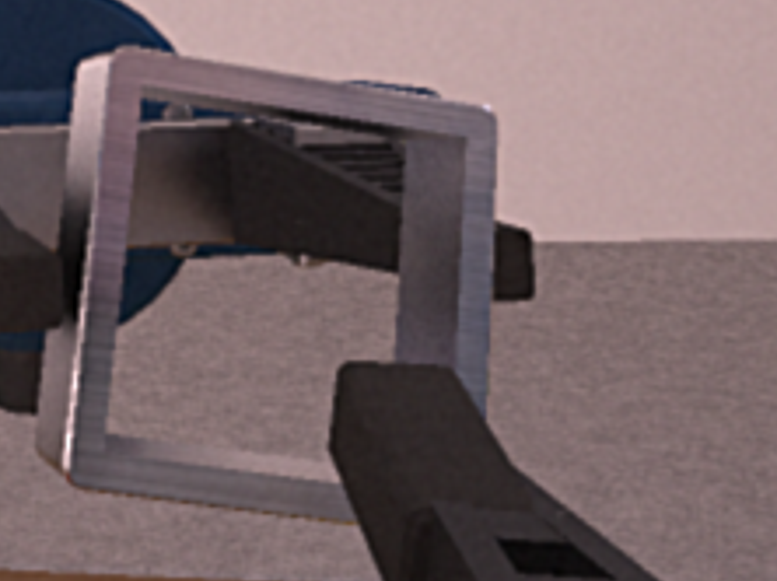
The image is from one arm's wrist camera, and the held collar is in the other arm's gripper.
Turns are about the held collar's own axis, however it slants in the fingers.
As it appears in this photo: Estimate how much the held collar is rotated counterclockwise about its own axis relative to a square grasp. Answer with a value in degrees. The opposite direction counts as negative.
-10.7
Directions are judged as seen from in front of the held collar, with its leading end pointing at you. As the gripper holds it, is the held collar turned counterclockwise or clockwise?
clockwise
